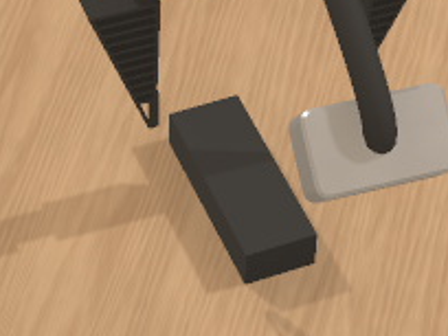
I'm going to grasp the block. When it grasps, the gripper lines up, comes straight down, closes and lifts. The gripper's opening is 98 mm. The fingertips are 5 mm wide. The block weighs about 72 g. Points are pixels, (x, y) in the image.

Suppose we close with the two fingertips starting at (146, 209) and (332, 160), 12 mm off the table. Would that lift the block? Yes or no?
Yes
